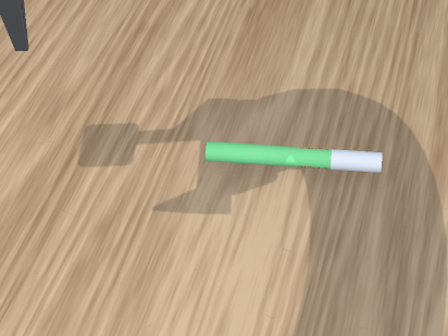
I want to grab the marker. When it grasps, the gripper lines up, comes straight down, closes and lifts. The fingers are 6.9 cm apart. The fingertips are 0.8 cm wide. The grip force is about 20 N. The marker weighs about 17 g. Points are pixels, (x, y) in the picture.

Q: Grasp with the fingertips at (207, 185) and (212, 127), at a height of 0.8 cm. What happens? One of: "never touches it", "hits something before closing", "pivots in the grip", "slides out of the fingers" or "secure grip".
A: secure grip
